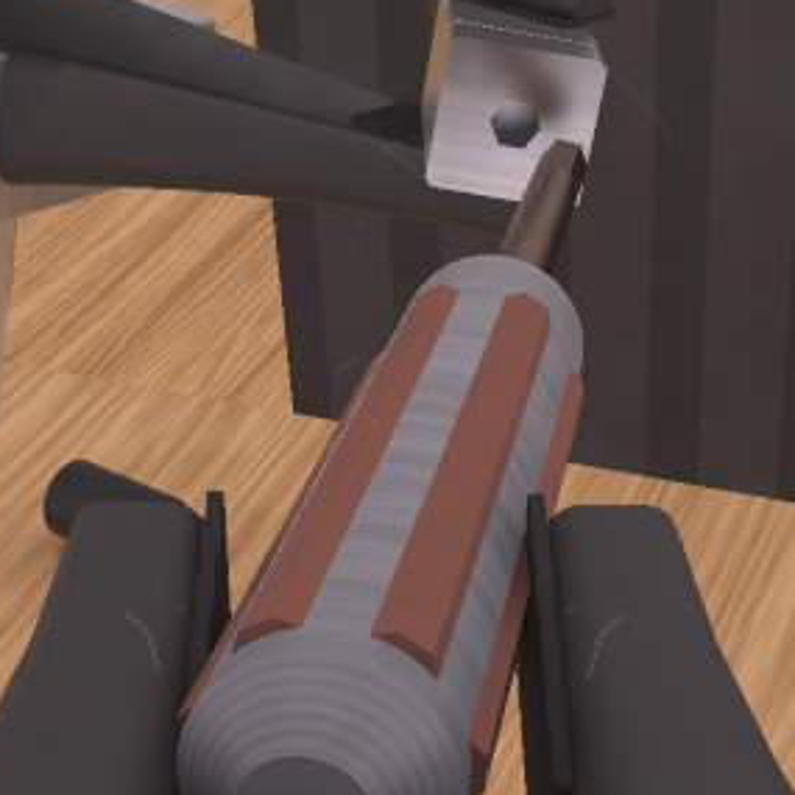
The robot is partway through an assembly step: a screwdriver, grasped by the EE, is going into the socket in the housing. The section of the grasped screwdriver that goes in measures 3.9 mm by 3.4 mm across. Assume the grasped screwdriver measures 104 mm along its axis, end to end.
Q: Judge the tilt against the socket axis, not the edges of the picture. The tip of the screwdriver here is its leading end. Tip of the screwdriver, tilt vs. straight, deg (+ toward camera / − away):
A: -5°
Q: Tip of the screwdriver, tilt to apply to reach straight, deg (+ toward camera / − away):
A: 5°
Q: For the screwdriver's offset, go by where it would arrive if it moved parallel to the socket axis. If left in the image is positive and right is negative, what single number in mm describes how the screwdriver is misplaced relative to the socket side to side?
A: -3.2 mm
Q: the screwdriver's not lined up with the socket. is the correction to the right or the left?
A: to the left
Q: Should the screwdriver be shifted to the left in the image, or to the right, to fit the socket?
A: It should be shifted to the left.
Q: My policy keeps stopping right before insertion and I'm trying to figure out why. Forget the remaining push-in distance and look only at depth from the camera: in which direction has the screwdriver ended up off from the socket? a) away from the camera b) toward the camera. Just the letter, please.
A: a
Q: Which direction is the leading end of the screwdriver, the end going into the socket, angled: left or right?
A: right
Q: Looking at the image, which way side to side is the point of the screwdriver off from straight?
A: Right
